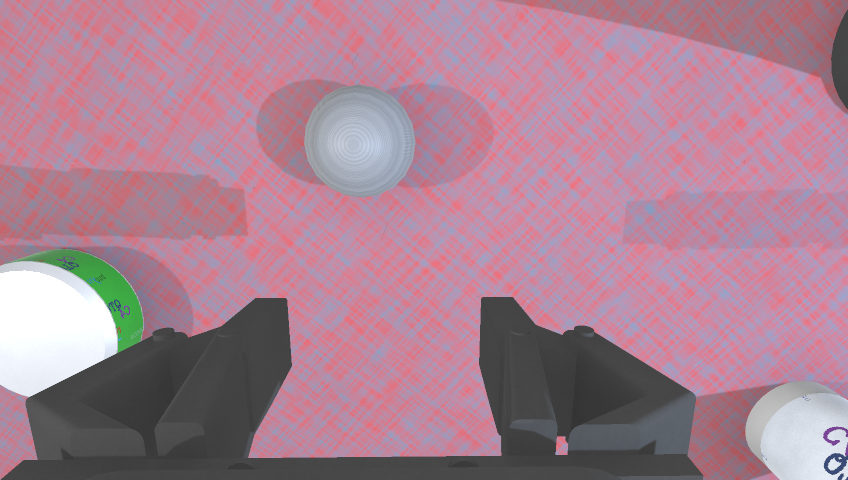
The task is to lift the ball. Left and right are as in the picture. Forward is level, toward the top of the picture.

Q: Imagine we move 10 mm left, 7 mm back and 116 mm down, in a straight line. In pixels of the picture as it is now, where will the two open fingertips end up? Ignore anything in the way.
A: (327, 254) and (433, 253)

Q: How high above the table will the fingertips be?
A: 31 mm

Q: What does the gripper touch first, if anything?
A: Nothing

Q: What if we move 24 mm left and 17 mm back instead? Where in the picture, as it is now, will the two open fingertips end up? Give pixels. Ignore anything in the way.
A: (217, 384) and (403, 383)

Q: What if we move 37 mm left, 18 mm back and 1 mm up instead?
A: (174, 389) and (361, 388)

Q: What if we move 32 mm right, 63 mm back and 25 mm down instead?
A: (399, 456) and (548, 454)
